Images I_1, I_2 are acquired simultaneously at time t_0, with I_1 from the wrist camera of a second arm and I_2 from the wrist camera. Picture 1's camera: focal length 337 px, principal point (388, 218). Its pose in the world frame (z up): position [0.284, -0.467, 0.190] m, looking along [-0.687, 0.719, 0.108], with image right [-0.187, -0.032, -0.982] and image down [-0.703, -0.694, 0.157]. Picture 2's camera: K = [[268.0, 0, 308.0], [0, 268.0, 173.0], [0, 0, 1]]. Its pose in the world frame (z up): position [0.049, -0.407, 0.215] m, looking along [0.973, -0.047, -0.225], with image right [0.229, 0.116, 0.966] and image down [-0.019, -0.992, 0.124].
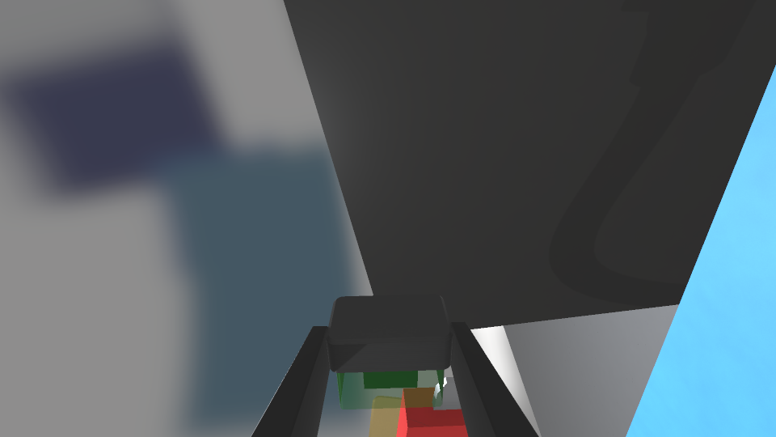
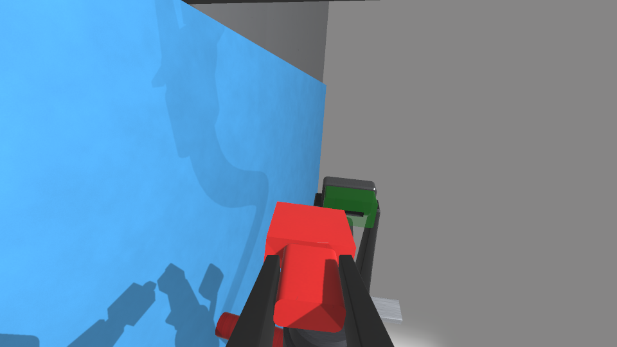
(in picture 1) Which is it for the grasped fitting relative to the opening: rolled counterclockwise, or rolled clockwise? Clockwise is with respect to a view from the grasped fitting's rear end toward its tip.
Clockwise
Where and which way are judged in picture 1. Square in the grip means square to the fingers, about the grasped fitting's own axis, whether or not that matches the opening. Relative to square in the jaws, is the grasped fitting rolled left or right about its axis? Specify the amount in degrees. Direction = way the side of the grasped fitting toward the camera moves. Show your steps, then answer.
Across its tip, its midline runs from (446, 380) to (480, 379)
Square in the fingers, that would run from (445, 377) to (481, 381)
So it's rolled about 9° right
=> 9 degrees right
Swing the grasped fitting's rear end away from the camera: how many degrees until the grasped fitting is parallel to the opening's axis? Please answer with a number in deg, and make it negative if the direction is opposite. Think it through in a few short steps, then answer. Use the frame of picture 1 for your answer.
Tip at (463, 379)
20 mm back along its center line: (452, 418)
If it were straight, that would be at (459, 427)
The difference has a component of 7.4 px away from the camera
At about 3.05 px/mm, that's 7.4 / 3.05 = 2.4 mm
Its rear end leans asin(2.4 / 20) = 7° that way, so its tip points towards the camera
=> -7
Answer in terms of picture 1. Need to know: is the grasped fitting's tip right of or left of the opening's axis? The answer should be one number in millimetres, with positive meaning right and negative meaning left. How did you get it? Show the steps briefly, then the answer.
Tip at (463, 379), opening at (390, 383)
Gap along the axis ≈ 0.6 mm
Pushed straight in, it lands at (463, 378)
Its miss has a component of 72.8 px right
Scale that way ≈ 3.59 px/mm
Offset = 72.8 / 3.59 = 20.3 mm
=> 20.3
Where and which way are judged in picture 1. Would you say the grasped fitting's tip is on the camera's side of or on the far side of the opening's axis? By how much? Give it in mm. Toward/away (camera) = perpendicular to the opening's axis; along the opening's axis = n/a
4.3 mm to the far side
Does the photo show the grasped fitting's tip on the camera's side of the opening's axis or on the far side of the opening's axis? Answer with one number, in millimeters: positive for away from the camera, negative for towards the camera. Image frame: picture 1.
4.3
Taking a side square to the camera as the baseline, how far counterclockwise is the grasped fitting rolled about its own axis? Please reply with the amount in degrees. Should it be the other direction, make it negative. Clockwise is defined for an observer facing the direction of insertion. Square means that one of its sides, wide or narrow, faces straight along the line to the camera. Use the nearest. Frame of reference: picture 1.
-29
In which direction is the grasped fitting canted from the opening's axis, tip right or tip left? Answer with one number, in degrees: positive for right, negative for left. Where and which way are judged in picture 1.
6
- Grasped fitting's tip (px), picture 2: (308, 206)
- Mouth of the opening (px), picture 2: (349, 213)
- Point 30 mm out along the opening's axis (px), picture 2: (352, 251)
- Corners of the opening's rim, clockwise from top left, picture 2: (335, 209), (364, 212), (363, 217), (334, 213)
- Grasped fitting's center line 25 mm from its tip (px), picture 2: (309, 230)
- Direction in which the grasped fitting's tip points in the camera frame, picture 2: [0.00, -0.27, 0.96]
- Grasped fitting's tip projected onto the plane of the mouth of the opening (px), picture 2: (309, 206)
